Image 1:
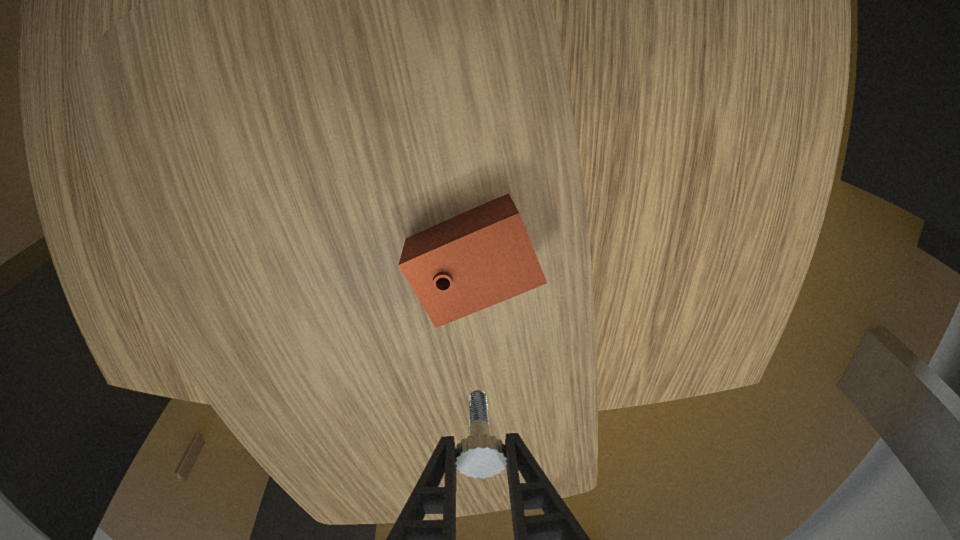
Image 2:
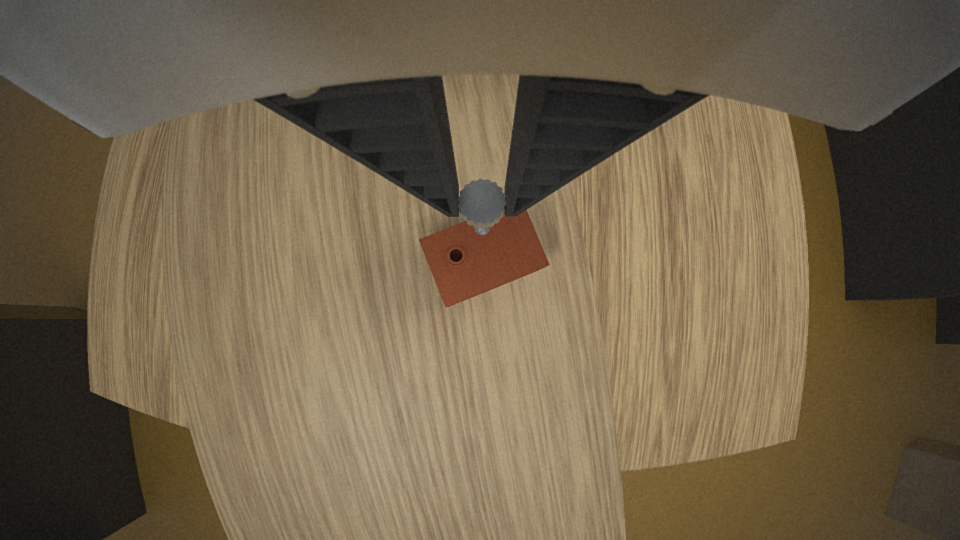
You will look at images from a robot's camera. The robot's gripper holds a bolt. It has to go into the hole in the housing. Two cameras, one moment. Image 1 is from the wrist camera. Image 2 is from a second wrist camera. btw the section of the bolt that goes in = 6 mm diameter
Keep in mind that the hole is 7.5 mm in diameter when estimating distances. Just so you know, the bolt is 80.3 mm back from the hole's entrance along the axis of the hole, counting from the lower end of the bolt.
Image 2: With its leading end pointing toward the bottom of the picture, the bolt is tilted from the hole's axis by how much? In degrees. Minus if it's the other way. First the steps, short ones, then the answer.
Leading end at (482, 227)
20 mm back along its center line: (482, 210)
If it were straight, that would be at (484, 214)
The difference has a component of 4.4 px toward the top of the picture
At about 3.07 px/mm, that's 4.4 / 3.07 = 1.4 mm
Its rear end leans asin(1.4 / 20) = 4° that way, so its leading end points toward the bottom of the picture
Final answer: 4
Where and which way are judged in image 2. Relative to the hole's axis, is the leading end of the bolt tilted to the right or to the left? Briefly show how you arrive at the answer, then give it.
Leading end at (482, 227)
20 mm back along its center line: (482, 210)
If it were straight, that would be at (484, 214)
The difference has a component of 2.0 px to the left
At about 3.17 px/mm, that's 2.0 / 3.17 = 0.6 mm
Its rear end leans asin(0.6 / 20) = 2° that way, so its leading end points to the right
Final answer: Right
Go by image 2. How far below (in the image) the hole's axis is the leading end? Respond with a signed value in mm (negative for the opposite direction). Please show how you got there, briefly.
Leading end at (482, 227), hole at (456, 255)
Gap along the axis ≈ 80.3 mm
Pushed straight in, it lands at (478, 254)
Its miss has a component of 0.9 px toward the top of the picture
Scale that way ≈ 1.73 px/mm
Offset = 0.9 / 1.73 = 0.5 mm
Final answer: -0.5
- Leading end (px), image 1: (477, 396)
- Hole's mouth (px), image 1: (442, 283)
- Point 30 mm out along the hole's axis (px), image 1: (441, 316)
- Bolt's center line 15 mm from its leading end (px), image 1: (479, 428)
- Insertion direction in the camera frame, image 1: [-0.07, -0.45, 0.89]
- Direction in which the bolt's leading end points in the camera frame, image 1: [-0.04, -0.39, 0.92]
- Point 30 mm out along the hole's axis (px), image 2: (453, 248)
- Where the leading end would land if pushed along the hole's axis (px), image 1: (467, 281)
